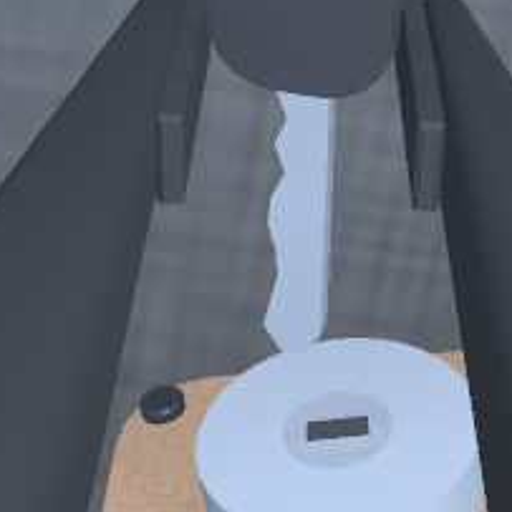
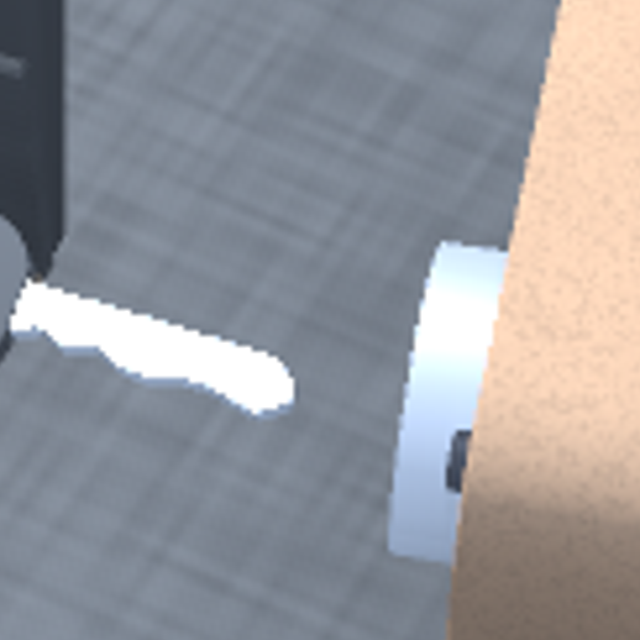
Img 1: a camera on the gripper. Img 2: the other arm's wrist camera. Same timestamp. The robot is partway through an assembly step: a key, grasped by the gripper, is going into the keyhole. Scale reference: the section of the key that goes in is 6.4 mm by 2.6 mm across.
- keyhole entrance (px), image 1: [337, 428]
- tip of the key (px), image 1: [294, 346]
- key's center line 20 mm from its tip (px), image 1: [298, 184]
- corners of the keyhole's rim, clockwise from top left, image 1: [306, 422], [368, 415], [369, 435], [305, 441]
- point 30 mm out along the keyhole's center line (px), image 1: [300, 196]
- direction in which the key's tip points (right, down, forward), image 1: [-0.03, 0.92, 0.39]
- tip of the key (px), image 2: [293, 398]
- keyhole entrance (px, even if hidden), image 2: [416, 401]
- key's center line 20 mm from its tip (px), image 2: [115, 343]
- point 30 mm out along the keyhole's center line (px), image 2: [137, 356]
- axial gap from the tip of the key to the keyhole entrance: 12.5 mm
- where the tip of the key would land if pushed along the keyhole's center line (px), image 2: [412, 417]
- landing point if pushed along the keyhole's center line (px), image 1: [309, 438]

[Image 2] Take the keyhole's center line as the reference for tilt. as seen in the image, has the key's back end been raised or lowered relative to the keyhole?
it's been raised.

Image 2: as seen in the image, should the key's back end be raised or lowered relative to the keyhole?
it should be lowered.

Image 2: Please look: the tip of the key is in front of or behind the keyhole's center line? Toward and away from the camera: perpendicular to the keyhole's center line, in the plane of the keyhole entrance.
in front

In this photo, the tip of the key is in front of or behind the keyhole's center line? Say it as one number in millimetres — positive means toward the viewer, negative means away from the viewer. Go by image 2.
2.8

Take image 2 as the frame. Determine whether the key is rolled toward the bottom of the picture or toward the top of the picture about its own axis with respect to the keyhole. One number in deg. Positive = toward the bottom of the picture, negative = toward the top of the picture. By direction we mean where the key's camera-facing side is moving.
16

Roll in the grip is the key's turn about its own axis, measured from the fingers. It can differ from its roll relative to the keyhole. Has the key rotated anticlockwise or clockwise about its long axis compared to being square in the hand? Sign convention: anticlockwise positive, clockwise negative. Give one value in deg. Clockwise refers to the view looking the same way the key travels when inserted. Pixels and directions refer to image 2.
-16

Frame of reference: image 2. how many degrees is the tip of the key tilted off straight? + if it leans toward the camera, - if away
+5°

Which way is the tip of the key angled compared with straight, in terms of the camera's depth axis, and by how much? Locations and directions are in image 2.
Toward the camera, 5°

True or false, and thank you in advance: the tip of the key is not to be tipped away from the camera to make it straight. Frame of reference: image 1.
True

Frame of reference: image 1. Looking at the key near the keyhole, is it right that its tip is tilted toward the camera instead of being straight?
No

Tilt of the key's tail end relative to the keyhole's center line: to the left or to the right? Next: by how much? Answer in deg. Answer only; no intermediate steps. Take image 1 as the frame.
9° right

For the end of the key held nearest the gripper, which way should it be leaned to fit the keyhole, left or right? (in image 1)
left
